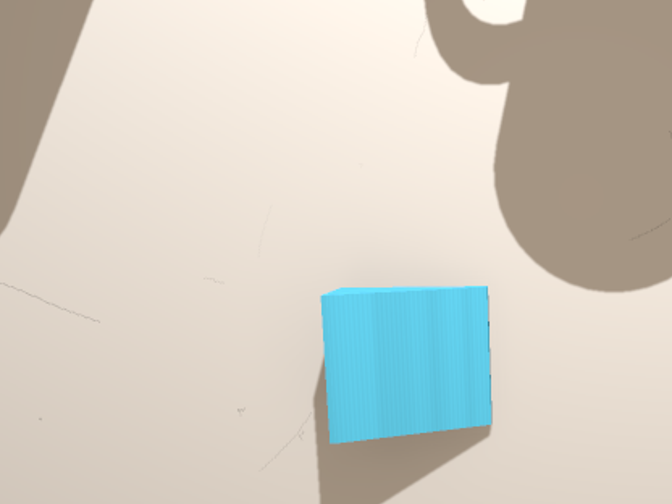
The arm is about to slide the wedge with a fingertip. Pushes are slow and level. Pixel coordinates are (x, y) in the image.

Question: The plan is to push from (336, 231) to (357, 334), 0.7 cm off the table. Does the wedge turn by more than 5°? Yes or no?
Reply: Yes
